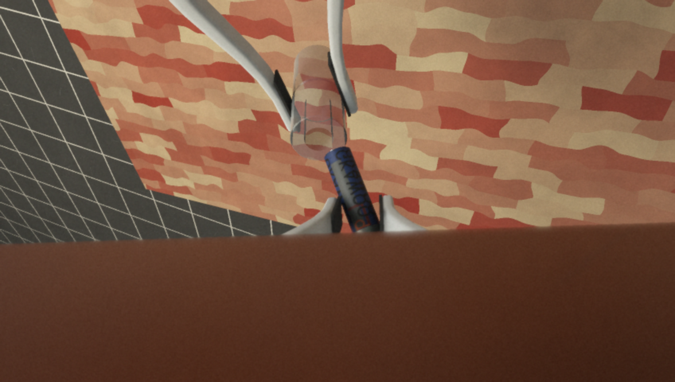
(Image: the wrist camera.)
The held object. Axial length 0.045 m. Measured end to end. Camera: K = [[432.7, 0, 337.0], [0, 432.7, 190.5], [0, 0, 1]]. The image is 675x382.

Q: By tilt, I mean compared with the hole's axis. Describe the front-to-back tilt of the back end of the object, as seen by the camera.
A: Leaning away from the camera
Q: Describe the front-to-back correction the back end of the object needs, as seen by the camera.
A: Leaning toward the camera
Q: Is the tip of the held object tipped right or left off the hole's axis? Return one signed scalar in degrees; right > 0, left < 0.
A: -17
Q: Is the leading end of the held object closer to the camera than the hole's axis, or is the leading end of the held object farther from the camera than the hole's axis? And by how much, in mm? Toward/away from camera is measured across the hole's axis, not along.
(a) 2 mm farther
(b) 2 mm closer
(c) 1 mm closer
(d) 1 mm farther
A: a
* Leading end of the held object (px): [337, 153]
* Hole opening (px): [318, 139]
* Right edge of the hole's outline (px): [333, 138]
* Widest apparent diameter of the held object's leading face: 27 px
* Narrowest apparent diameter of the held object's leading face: 10 px
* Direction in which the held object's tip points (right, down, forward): [-0.33, -0.89, 0.31]
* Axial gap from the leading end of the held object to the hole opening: 7 mm
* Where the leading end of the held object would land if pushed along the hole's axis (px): [336, 141]
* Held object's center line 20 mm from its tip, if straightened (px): [339, 190]
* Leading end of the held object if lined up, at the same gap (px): [318, 150]
